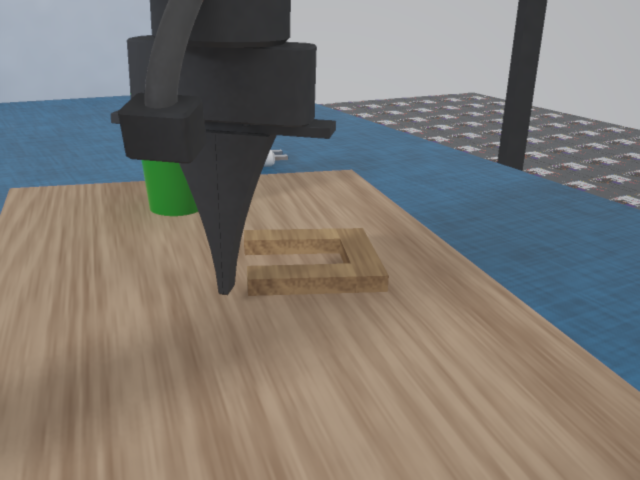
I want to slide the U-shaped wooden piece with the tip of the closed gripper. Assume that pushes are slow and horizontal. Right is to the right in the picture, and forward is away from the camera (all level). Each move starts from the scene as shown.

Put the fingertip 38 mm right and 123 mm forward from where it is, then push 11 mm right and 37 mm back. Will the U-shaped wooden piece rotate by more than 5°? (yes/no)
no

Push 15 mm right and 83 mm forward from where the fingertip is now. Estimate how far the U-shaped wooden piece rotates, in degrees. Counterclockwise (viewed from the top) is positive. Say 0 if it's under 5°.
-11

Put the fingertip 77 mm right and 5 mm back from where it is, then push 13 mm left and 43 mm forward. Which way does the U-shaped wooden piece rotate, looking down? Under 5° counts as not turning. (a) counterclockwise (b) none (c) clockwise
b

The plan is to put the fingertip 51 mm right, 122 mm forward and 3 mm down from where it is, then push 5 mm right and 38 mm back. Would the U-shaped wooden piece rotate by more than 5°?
No

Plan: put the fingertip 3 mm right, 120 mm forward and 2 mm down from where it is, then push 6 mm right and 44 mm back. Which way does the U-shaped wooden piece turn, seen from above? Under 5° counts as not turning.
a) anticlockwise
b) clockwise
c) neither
a
